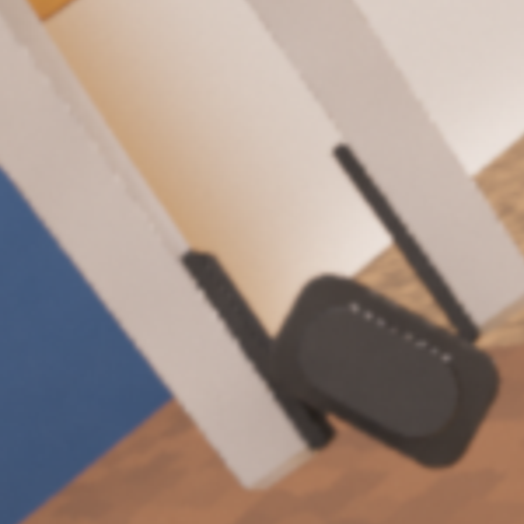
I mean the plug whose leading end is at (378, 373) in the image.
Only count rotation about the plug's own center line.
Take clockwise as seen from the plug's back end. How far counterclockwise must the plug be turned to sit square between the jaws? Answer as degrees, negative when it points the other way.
26

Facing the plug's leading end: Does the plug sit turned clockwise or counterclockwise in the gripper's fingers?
counterclockwise

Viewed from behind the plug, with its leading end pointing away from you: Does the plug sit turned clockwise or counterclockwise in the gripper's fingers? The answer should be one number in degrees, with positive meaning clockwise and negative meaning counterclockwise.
26
